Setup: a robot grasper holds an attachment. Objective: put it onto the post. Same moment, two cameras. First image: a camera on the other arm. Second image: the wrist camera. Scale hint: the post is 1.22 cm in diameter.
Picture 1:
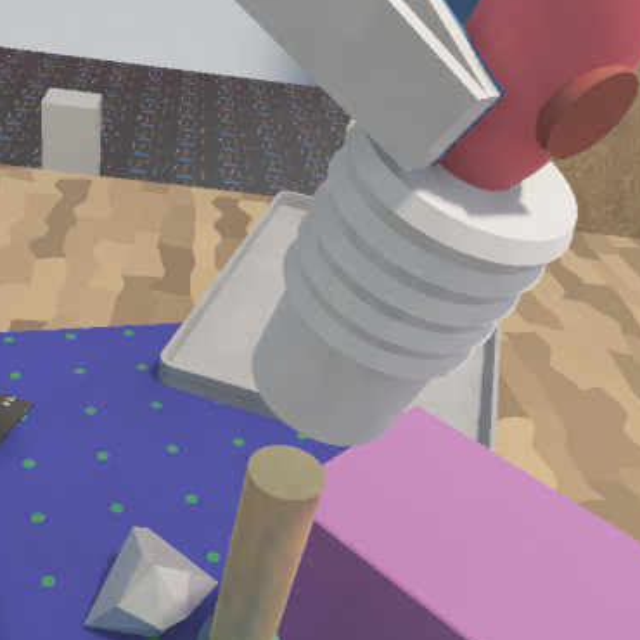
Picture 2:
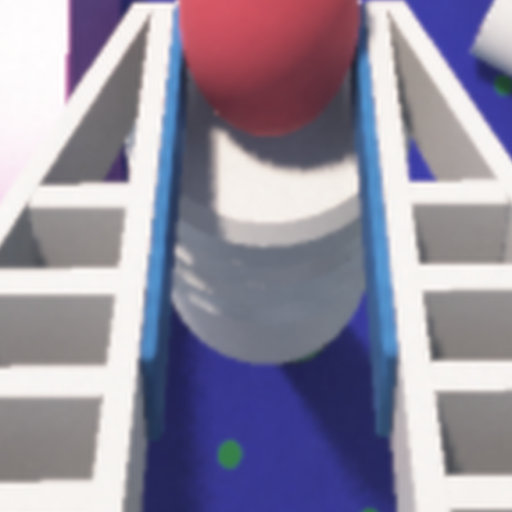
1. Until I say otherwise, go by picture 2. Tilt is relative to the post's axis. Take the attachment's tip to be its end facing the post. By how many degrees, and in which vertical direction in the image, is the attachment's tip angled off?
16° down
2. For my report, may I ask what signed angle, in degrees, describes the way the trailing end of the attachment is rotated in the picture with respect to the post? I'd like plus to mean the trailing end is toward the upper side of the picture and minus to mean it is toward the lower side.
+16°
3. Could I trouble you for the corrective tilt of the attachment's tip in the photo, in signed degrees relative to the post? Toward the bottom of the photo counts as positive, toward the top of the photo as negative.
-16°
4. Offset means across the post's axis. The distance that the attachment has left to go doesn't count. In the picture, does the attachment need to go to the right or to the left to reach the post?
It needs to go to the right.
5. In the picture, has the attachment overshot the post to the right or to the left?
It has overshot to the left.
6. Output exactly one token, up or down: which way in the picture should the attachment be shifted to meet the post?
up
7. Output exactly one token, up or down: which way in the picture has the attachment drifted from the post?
down
